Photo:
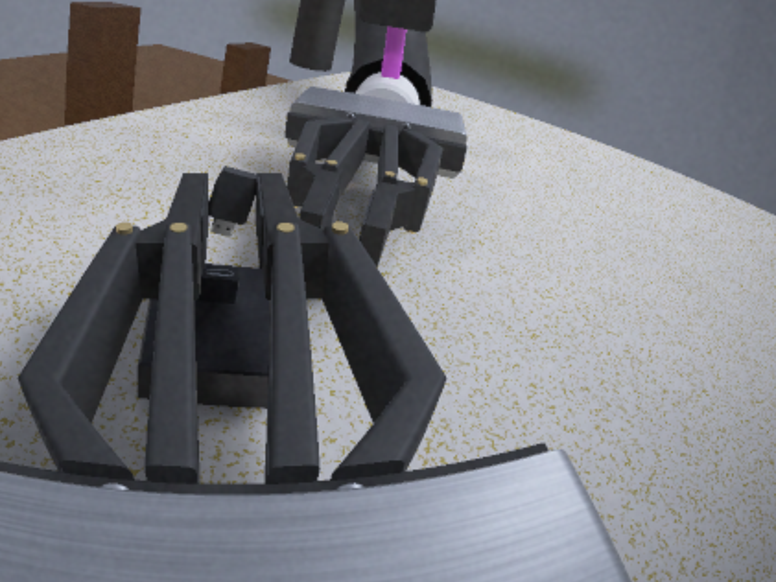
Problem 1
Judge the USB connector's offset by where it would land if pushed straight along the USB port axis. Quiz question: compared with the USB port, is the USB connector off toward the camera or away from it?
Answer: Away from it

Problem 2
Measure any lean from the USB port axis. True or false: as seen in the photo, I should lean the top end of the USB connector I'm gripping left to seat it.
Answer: True

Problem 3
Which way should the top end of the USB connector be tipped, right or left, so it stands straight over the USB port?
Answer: It should be tipped left.

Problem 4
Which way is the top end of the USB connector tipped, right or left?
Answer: It's tipped right.

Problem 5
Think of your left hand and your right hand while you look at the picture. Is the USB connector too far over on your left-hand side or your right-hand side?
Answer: It's too far over on the left-hand side.

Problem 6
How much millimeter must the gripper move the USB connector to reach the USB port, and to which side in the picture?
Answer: 1.6 mm to the right
